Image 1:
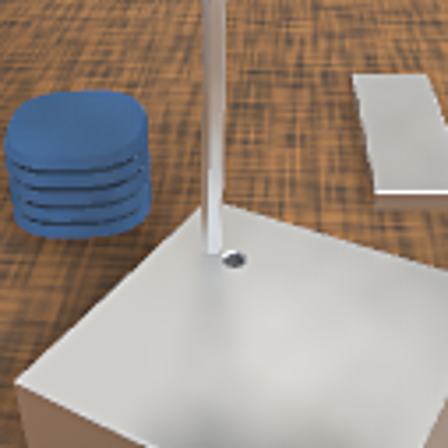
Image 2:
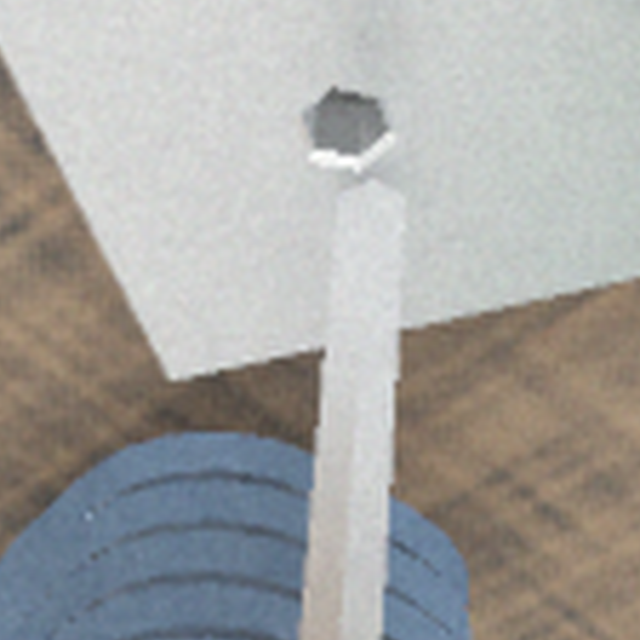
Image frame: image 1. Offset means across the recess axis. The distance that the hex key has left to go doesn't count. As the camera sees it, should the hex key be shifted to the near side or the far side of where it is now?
the near side
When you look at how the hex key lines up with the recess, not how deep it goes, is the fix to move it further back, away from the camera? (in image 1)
No
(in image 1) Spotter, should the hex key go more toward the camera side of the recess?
Yes
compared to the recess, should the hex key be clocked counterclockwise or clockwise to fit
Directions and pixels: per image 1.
counterclockwise
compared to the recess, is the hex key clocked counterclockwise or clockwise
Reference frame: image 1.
clockwise
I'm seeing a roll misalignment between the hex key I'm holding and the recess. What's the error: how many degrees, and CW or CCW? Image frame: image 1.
18.4° CW
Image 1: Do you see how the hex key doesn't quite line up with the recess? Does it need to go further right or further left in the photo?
It needs to go further right.
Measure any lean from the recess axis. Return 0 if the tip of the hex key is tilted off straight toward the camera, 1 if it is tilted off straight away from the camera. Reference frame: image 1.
0
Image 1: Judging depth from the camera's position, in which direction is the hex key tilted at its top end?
Away from the camera's position
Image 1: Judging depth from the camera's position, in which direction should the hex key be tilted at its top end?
Toward the camera's position
